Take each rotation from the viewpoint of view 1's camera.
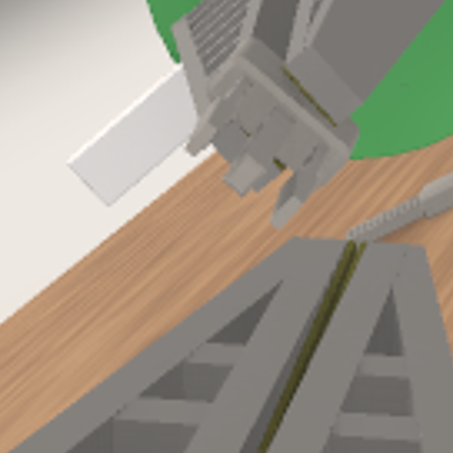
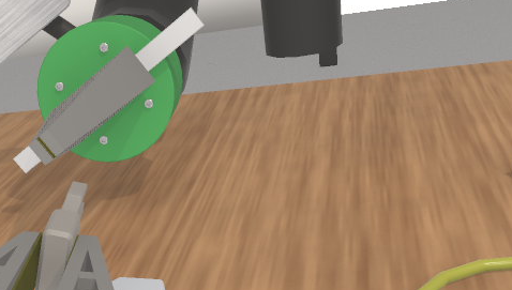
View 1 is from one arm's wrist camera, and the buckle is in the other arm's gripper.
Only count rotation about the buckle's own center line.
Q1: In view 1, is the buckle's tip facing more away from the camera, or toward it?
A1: toward

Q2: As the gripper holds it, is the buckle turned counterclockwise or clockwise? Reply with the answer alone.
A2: counterclockwise
